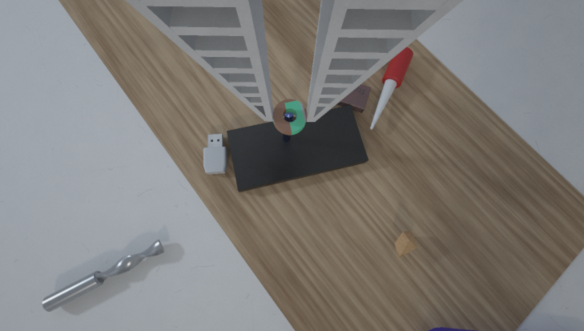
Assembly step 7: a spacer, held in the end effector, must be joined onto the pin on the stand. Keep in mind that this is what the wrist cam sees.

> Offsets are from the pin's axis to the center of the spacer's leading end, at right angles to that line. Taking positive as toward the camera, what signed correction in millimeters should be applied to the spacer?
-11.0 mm
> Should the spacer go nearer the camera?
No
